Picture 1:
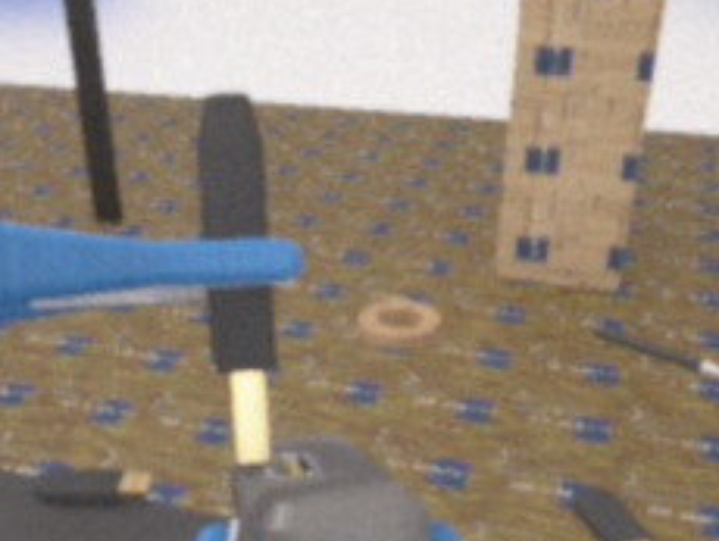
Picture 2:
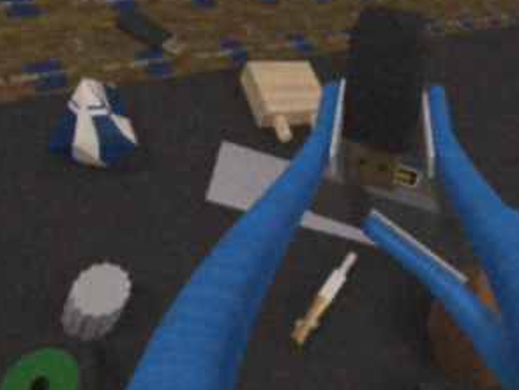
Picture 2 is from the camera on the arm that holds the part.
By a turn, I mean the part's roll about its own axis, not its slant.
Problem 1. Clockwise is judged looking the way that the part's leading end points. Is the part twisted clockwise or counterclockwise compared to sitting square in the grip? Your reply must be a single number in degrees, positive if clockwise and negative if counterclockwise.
16
